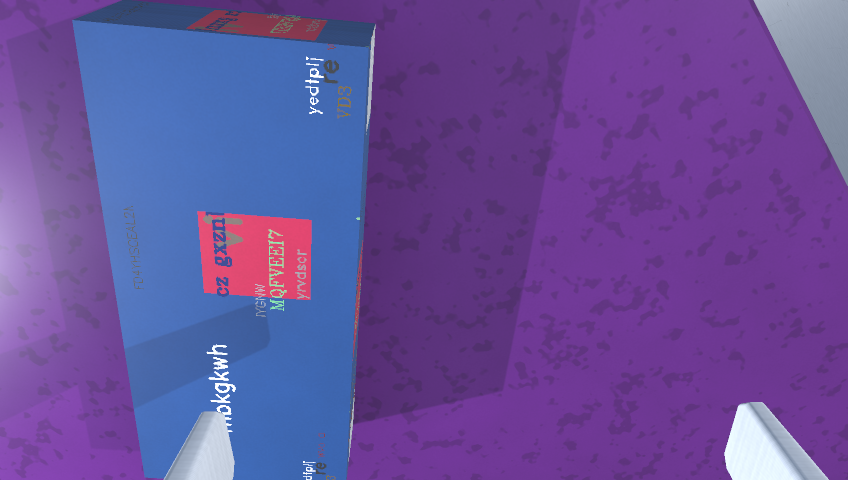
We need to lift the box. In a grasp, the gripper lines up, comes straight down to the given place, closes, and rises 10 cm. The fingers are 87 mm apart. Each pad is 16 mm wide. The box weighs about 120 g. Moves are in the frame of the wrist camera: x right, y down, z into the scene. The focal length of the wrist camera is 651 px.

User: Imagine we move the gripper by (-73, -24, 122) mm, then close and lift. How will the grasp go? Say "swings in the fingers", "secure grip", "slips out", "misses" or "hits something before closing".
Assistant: secure grip
